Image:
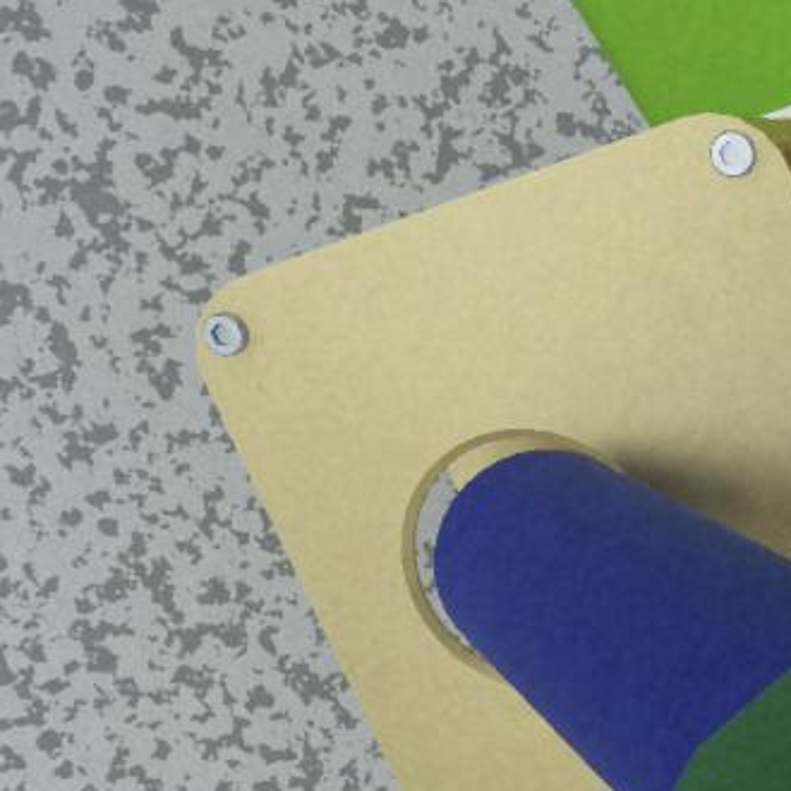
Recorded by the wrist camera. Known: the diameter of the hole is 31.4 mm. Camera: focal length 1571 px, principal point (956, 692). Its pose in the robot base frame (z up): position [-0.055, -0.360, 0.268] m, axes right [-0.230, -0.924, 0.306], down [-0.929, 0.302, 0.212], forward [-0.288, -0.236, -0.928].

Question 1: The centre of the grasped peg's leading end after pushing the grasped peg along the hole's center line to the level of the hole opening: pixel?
(572, 531)
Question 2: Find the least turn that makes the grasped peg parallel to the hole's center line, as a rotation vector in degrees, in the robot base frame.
[-32, 6, -4]
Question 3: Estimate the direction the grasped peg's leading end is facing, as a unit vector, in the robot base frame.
[0.14, 0.18, -0.97]
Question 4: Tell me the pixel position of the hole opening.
(534, 563)
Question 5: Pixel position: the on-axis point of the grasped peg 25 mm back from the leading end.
(612, 607)
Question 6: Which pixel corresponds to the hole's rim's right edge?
(658, 565)
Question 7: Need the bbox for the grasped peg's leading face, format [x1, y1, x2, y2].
[448, 463, 633, 646]
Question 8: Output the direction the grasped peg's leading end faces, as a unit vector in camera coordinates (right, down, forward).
[-0.50, -0.28, 0.82]
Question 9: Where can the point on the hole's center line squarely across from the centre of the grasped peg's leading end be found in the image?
(503, 590)
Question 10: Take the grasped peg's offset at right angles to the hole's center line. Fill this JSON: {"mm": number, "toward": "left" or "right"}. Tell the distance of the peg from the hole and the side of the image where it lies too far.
{"mm": 5.2, "toward": "right"}
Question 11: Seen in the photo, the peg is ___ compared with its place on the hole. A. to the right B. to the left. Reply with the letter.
A
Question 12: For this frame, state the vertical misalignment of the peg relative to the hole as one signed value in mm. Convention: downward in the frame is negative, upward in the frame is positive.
+4.2 mm
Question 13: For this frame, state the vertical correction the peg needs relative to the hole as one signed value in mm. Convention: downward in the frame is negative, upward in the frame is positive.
-4.2 mm
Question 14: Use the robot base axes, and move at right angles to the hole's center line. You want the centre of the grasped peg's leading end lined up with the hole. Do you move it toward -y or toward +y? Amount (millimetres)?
+y, 5.5 mm
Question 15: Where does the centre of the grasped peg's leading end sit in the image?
(543, 556)
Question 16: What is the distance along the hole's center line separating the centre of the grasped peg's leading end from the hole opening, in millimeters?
12.3 mm
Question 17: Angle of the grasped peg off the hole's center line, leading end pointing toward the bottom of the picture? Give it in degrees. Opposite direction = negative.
0.7
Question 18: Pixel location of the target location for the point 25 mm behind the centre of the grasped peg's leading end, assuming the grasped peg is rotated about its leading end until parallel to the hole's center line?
(471, 619)
